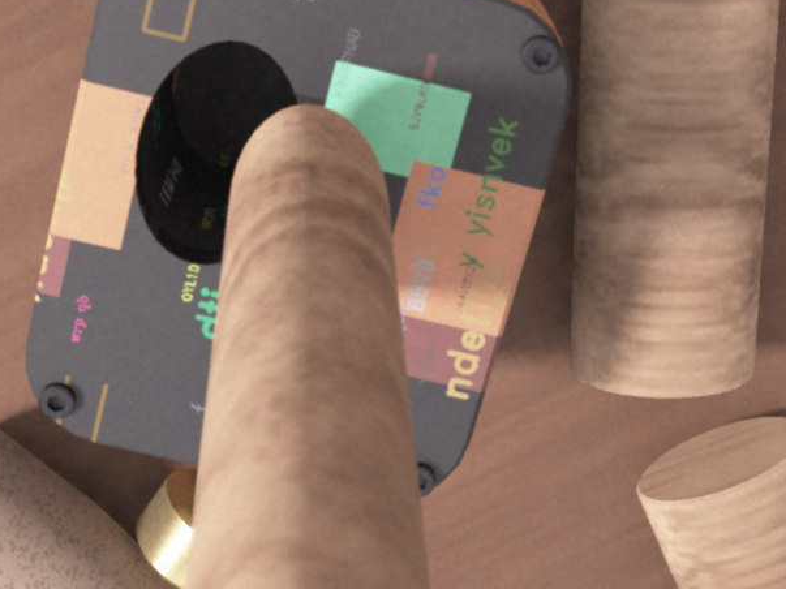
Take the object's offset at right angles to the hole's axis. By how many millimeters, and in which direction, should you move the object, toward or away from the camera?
1.5 mm toward the camera
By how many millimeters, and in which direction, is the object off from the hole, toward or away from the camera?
1.5 mm away from the camera
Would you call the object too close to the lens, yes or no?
No
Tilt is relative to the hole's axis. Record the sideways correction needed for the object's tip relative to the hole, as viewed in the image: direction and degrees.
Right, 3.1°
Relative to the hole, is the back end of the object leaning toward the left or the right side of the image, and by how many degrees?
Toward the right side, 3.1 degrees
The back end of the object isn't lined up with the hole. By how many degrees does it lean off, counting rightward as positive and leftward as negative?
+3.1°
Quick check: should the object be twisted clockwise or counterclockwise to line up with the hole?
clockwise
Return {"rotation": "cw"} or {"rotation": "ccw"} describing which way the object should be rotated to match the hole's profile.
{"rotation": "cw"}
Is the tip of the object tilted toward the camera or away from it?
toward
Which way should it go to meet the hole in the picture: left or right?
Left
